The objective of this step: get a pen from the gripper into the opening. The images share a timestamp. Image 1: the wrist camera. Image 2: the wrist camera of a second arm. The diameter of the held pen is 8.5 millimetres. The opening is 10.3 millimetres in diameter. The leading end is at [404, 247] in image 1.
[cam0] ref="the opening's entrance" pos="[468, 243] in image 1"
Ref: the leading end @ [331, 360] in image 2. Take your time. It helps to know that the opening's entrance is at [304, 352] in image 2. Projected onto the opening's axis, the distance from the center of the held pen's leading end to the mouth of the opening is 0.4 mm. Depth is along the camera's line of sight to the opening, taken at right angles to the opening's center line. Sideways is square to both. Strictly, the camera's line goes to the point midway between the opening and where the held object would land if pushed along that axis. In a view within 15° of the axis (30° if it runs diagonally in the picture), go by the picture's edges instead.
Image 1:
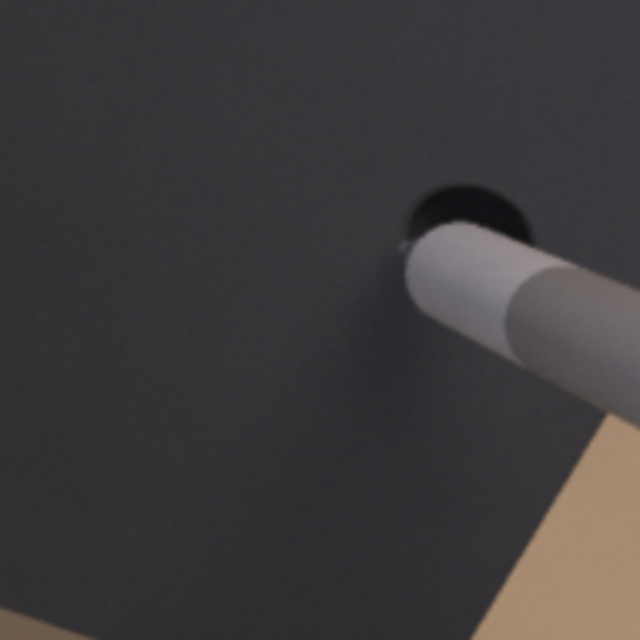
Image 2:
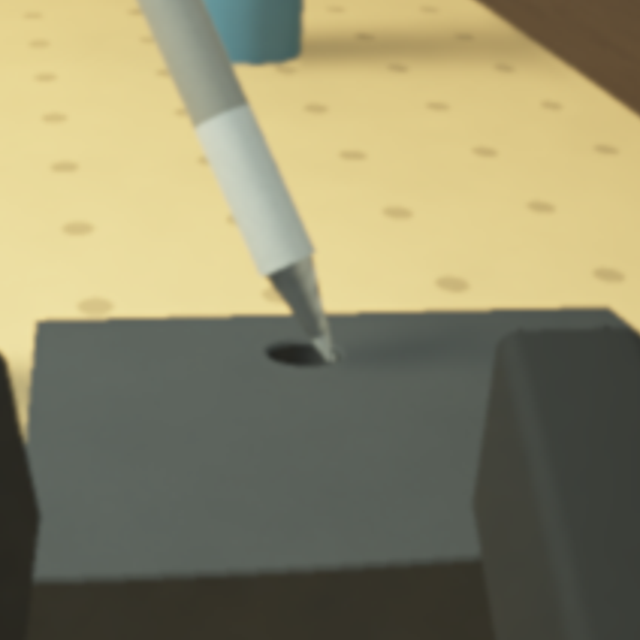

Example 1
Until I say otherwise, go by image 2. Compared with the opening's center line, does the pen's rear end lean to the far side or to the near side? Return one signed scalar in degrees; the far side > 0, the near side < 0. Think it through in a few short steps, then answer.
If it were straight, the pen would be seen about 70° from end-on
It's seen about 84° from end-on
Its rear end leans 84 - 70 = 14° to the far side, so its leading end points to the near side
Final answer: 14
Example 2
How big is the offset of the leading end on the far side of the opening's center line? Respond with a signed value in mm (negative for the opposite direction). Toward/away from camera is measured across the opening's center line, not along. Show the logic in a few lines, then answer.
Image 2: leading end at [331, 360], opening at [304, 352]
Image 1: leading end at [404, 247], opening at [468, 243]
Let g be the gap along the axis, d the offset away from image 2's camera, and s the offset to the right in image 2
s ≈ 3.7 mm
In image 2 it looks -1.0 mm out along the axis: 0.94 g + 0.34 d = -1.0
In image 1 it looks -4.7 mm across the axis (right is positive): 0.95 d - 0.31 s = -4.7
Solving: g = 0.3 mm, d = -3.7 mm
Final answer: -3.7
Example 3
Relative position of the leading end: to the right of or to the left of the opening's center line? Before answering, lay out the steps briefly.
Leading end at [331, 360], opening at [304, 352]
Gap along the axis ≈ 0.4 mm
Pushed straight in, it lands at [331, 362]
Its miss has a component of 26.8 px right
Scale that way ≈ 7.17 px/mm
Offset = 26.8 / 7.17 = 3.7 mm
Final answer: Right
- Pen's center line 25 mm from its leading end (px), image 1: [506, 295]
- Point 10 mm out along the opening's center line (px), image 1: [451, 286]
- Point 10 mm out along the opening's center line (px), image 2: [307, 284]
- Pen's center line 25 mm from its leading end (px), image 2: [257, 194]
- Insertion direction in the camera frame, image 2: [-0.02, 0.95, 0.32]
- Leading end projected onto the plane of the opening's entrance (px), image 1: [405, 246]
